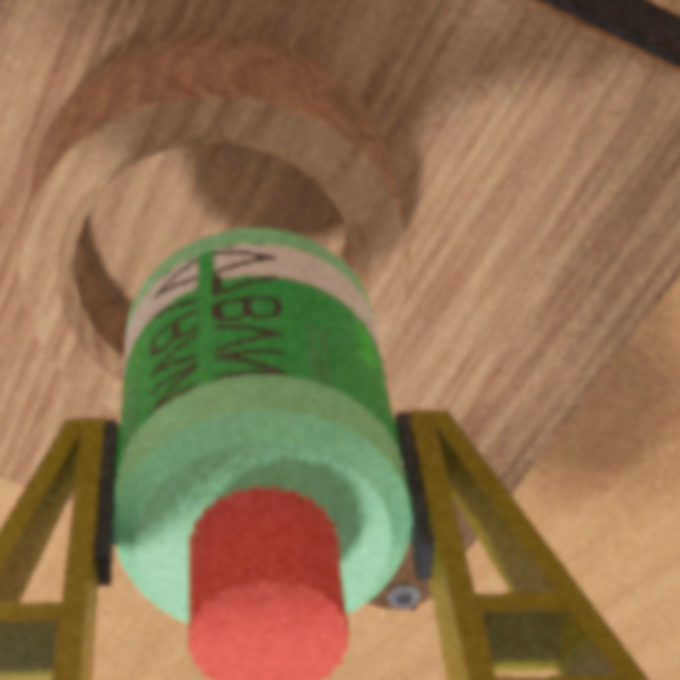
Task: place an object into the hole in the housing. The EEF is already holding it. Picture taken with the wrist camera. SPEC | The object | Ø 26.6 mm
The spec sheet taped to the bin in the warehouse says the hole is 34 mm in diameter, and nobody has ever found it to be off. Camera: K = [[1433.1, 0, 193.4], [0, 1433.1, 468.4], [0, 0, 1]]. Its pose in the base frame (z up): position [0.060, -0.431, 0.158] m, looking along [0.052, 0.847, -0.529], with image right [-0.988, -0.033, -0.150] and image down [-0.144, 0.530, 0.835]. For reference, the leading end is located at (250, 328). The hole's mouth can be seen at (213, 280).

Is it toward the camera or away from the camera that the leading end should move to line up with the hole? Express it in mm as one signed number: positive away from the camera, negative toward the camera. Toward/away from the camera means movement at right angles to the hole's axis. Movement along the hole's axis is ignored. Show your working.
Leading end at (250, 328), hole at (213, 280)
Gap along the axis ≈ 18.9 mm
Pushed straight in, it lands at (245, 242)
Its miss has a component of 36.8 px toward the camera
Scale that way ≈ 7.3 px/mm
Offset = 36.8 / 7.3 = 5.0 mm
Answer: 5.0
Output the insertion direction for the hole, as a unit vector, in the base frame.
[0.13, 0.34, -0.93]
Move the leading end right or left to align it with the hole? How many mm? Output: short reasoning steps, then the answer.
Leading end at (250, 328), hole at (213, 280)
Gap along the axis ≈ 18.9 mm
Pushed straight in, it lands at (245, 242)
Its miss has a component of 32.8 px right
Scale that way ≈ 8.36 px/mm
Offset = 32.8 / 8.36 = 3.9 mm
Answer: left, 3.9 mm
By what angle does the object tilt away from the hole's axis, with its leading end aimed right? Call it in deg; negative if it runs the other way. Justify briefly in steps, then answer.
Leading end at (250, 328)
30 mm back along its center line: (260, 503)
If it were straight, that would be at (260, 506)
The difference has a component of 0.1 px right
At about 10.91 px/mm, that's 0.1 / 10.91 = 0.0 mm
Its rear end leans asin(0.0 / 30) = 0° that way
Answer: 0
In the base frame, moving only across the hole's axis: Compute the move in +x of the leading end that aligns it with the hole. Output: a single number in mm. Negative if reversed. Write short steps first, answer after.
Move right ≈ -3.9 mm, along [-0.98, -0.08, -0.17]
Move away from the camera ≈ 5.0 mm, along [-0.13, 0.94, 0.32]
x: -3.9 × -0.98 + 5.0 × -0.13 = 3.2 mm
Answer: 3.2
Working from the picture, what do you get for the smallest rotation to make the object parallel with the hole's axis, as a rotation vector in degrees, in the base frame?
[-1, 0, 0]
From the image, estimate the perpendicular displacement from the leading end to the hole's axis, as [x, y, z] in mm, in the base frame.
[3.2, 5.0, 2.3]
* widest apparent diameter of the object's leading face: 208 px
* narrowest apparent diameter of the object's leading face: 176 px
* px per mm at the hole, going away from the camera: 7.2
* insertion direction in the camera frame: [0.00, -0.62, 0.78]
